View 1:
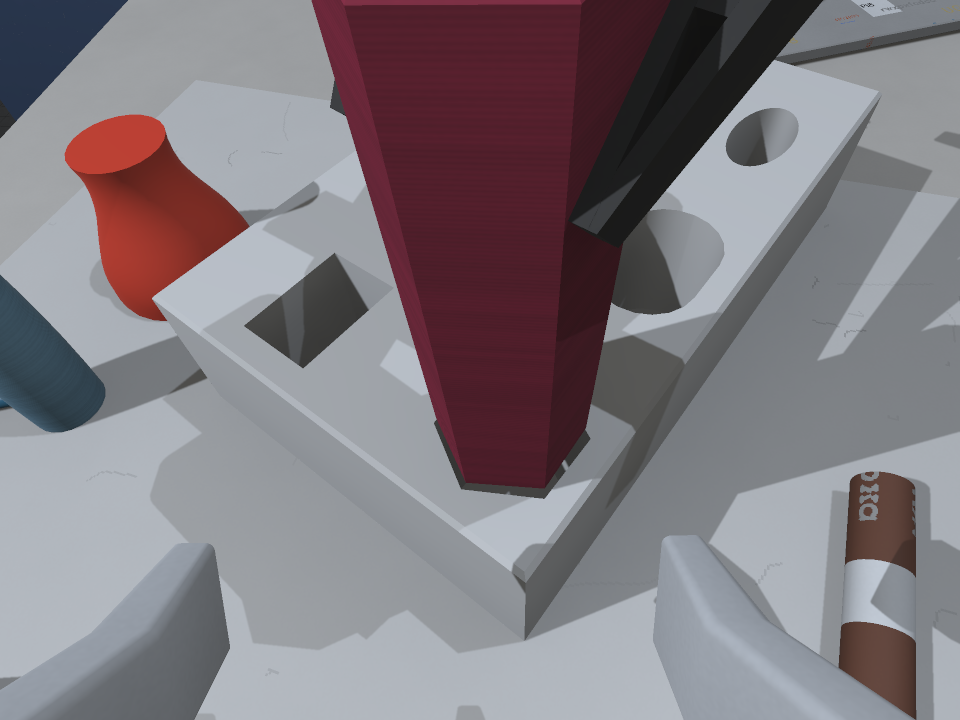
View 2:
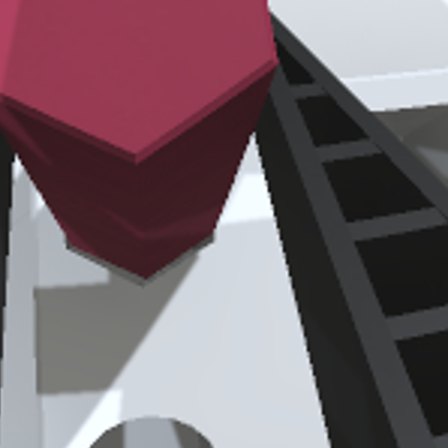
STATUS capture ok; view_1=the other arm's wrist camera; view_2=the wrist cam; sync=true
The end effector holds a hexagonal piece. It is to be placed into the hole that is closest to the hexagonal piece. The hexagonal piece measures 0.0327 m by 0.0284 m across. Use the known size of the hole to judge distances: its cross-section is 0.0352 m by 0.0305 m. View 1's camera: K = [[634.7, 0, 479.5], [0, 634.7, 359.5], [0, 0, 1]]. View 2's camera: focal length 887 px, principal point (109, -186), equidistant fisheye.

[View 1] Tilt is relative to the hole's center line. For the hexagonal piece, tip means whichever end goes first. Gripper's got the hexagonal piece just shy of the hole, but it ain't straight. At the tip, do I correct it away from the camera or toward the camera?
Toward
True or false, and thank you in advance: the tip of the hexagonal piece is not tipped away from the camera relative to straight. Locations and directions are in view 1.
False
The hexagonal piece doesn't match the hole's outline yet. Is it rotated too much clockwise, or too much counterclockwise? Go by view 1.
It's rotated too much counterclockwise.
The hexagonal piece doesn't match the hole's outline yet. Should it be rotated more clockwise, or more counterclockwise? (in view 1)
It should be rotated more clockwise.
